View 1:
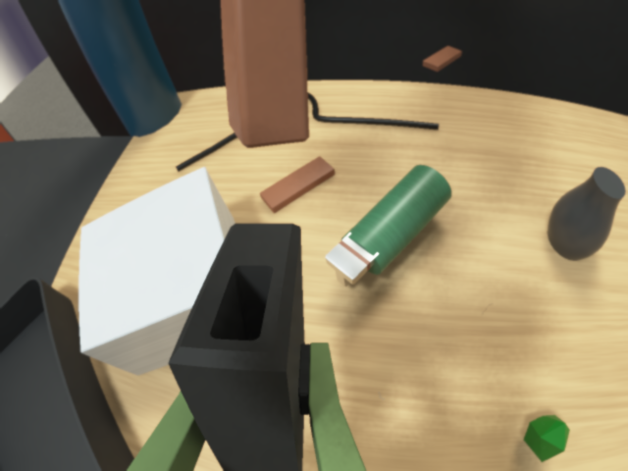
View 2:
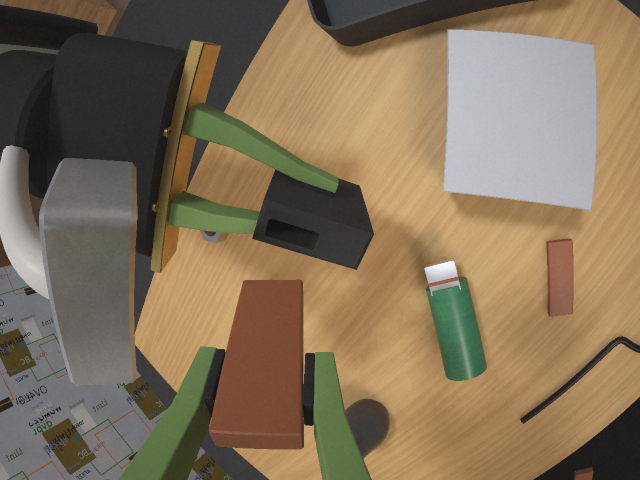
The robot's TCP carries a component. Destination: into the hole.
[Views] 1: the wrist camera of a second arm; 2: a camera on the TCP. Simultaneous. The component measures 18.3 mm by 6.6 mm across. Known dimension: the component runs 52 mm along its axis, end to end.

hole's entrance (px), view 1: (244, 297)
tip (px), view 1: (262, 132)
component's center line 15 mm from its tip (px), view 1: (254, 8)
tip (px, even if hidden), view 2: (273, 288)
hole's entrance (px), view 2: (291, 234)
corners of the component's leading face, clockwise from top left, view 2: (244, 280), (301, 280), (302, 295), (246, 295)
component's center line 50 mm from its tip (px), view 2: (257, 433)
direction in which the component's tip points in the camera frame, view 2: [-0.05, -0.47, 0.88]
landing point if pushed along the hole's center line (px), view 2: (281, 244)
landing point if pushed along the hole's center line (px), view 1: (275, 308)
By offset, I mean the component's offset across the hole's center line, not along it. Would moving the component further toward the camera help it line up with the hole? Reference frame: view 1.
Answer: No
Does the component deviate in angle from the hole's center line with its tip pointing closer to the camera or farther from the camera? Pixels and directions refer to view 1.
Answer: closer
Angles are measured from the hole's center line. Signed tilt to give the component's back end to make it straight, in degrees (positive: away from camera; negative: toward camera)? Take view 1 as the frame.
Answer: -1.9°
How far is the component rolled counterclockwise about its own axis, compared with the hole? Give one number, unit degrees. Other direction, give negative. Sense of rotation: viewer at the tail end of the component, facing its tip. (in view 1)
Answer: +19.0
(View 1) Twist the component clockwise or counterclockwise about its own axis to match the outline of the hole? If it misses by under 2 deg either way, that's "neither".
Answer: clockwise
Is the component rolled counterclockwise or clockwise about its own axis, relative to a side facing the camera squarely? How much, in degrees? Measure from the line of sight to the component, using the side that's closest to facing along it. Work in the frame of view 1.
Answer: counterclockwise, 9.0 deg
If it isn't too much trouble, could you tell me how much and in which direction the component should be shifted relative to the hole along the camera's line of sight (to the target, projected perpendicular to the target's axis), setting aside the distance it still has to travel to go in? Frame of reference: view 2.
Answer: 4.9 mm toward the camera
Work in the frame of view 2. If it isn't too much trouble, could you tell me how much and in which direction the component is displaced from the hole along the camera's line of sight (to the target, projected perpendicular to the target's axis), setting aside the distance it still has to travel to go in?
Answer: 4.9 mm away from the camera
